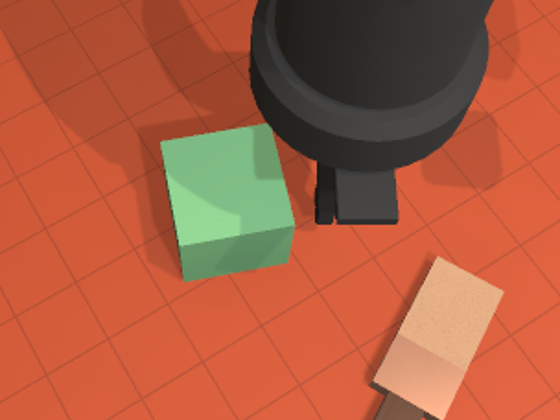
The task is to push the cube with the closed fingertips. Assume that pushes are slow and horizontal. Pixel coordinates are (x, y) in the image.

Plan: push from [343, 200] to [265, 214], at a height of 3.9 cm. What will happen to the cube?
It slides, and turns clockwise by about 15° (seen from above).
